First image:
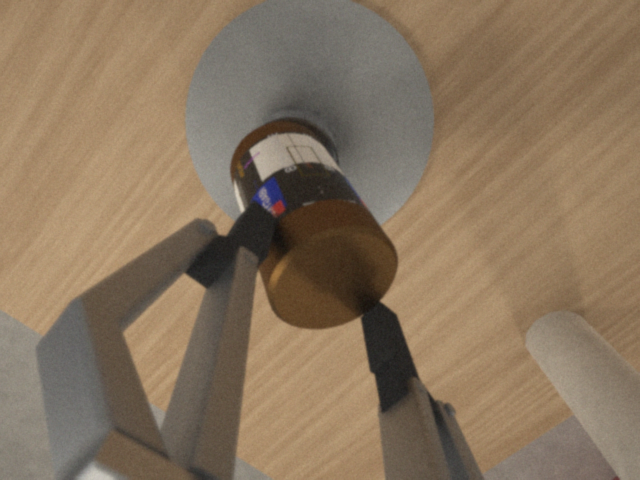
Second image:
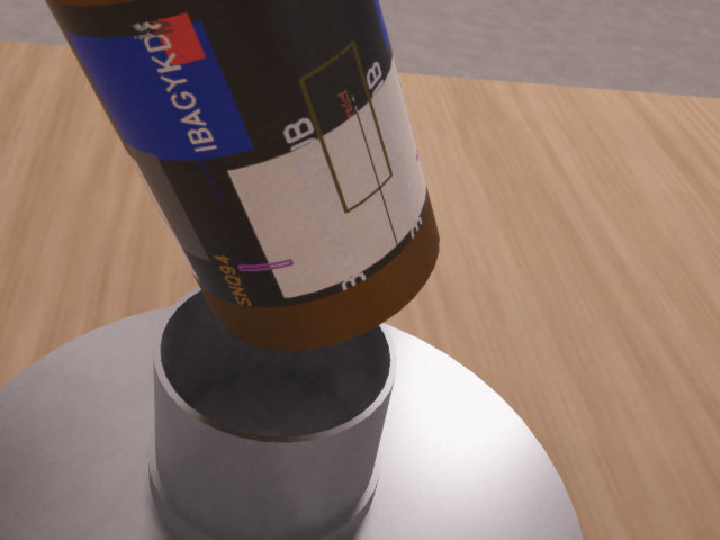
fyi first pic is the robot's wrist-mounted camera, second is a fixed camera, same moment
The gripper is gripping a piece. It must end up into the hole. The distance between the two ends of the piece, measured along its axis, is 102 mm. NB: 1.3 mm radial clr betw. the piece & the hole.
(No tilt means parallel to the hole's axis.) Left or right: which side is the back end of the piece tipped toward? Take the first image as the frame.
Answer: Right

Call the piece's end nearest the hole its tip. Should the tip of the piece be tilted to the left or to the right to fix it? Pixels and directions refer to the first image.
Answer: The tip should be tilted to the right.

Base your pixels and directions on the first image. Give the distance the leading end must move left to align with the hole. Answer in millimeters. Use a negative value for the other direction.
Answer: -6

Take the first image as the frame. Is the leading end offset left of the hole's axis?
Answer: yes

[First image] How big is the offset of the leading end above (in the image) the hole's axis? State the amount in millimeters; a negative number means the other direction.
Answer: 7

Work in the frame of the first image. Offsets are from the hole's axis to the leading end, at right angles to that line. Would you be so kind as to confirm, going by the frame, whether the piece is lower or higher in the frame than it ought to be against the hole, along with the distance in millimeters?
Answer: Higher, 7 mm

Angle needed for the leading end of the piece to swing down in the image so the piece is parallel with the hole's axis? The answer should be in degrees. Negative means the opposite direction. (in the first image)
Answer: 15

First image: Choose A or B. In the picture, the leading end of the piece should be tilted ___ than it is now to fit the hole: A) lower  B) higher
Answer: A

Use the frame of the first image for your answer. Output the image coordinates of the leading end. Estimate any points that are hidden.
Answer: [278, 166]

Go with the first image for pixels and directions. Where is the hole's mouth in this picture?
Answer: [291, 166]

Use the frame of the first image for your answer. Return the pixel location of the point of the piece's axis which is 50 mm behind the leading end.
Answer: [301, 213]

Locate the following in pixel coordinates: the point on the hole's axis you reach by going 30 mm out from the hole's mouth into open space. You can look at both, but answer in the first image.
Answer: [289, 178]

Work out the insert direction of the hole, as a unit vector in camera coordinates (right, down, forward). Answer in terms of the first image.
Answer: [-0.01, -0.40, 0.92]

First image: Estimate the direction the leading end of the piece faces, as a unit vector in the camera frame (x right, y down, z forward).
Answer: [-0.31, -0.60, 0.74]

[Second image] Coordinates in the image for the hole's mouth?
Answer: [277, 347]

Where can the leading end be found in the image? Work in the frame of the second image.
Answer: [324, 266]

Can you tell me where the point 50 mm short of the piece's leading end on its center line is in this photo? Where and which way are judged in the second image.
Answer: [253, 84]

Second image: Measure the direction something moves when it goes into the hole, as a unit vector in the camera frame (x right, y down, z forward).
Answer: [-0.14, 0.77, 0.62]

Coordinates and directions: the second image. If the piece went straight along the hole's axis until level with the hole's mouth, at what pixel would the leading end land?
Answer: [313, 349]

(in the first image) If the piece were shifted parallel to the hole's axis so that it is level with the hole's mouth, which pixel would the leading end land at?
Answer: [281, 156]
